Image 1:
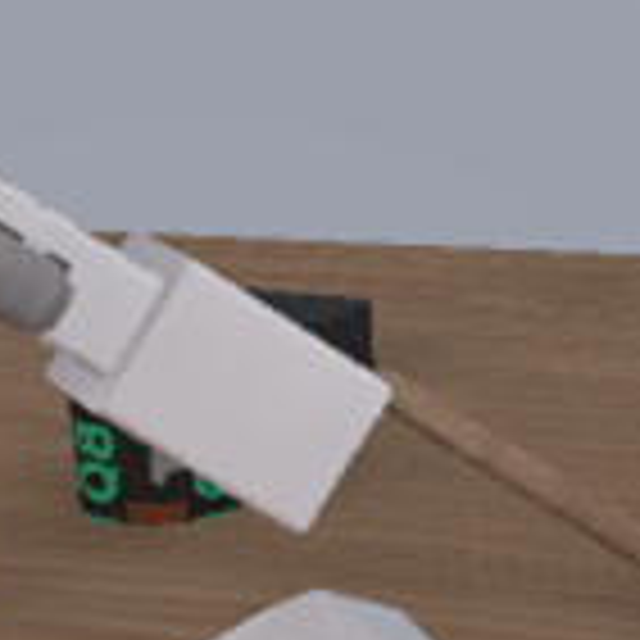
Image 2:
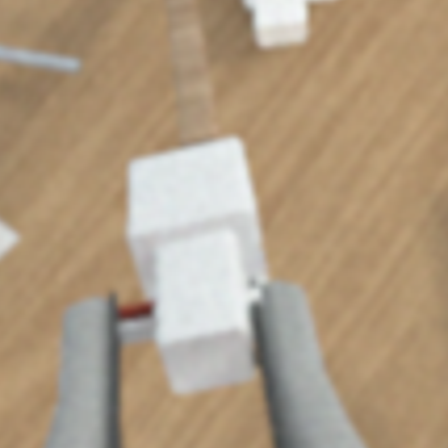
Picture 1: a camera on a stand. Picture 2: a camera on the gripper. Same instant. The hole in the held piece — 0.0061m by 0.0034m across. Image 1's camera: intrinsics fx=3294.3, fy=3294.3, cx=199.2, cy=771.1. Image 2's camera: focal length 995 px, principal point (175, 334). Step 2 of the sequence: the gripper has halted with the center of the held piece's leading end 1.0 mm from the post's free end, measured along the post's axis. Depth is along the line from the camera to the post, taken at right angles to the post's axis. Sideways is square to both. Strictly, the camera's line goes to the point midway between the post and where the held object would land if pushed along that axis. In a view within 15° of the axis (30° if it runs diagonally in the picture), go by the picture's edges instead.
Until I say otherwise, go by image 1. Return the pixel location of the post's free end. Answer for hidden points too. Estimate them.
(378, 384)

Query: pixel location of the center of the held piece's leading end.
(315, 443)

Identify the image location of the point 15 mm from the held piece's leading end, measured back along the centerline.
(171, 353)

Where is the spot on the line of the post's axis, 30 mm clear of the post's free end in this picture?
(82, 200)

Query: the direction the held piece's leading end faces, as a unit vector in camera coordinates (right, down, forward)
[0.80, 0.45, 0.41]

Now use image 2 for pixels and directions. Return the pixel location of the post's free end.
(199, 143)

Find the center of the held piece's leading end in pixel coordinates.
(193, 189)

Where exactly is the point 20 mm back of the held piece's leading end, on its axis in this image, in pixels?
(199, 263)

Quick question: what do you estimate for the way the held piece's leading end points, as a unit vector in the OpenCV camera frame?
[-0.03, -0.62, 0.78]

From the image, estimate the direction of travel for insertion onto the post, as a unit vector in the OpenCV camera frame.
[-0.04, -0.63, 0.78]

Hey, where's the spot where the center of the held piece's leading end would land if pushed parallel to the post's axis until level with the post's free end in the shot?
(193, 186)

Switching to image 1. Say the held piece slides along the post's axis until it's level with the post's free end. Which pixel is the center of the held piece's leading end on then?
(324, 449)

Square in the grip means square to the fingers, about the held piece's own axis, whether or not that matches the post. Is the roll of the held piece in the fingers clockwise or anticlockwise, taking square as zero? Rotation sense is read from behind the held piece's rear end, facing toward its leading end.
anticlockwise

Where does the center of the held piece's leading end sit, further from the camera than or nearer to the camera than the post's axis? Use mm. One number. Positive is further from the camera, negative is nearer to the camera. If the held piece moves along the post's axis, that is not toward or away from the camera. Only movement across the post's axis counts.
2.5

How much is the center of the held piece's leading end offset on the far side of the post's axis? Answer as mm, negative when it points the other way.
2.5

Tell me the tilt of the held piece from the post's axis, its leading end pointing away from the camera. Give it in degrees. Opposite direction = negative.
-1

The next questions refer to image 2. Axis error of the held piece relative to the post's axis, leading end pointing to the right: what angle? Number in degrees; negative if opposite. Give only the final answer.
1
